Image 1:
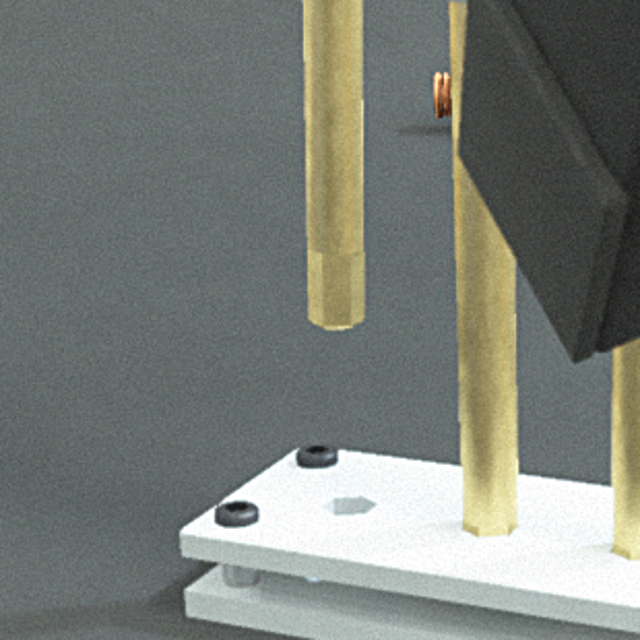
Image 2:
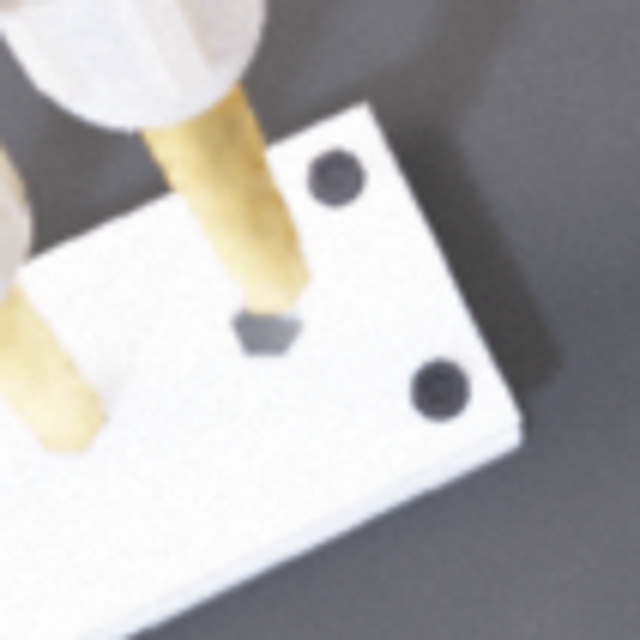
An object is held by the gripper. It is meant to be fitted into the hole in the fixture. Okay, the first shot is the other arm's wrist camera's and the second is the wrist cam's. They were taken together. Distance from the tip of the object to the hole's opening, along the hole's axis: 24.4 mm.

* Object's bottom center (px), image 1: (336, 322)
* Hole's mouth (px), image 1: (349, 506)
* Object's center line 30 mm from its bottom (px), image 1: (333, 88)
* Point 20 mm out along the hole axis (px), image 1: (342, 361)
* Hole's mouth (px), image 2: (267, 323)
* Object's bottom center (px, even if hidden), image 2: (275, 275)
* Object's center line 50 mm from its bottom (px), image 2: (200, 128)
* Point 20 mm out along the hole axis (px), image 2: (248, 273)
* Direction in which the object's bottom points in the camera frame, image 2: [0.05, 0.30, 0.95]
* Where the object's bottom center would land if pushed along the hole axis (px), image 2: (295, 336)
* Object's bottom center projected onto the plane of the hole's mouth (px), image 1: (345, 498)
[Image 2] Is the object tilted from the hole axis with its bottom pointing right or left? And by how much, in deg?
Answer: Right, 1.4°
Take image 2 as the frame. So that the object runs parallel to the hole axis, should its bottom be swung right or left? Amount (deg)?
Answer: Left, 1.4°
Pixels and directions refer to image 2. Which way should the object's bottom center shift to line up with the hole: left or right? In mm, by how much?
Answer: Left, 3 mm
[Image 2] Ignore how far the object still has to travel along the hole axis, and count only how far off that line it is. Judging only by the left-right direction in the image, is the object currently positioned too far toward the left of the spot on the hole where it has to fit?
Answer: No
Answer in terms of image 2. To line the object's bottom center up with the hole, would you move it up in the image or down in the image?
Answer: Up
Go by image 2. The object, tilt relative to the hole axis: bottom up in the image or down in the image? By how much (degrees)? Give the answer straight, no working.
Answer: Up, 1.5°
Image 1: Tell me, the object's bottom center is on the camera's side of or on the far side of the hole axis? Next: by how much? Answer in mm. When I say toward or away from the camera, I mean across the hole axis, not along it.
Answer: Far side, 3 mm
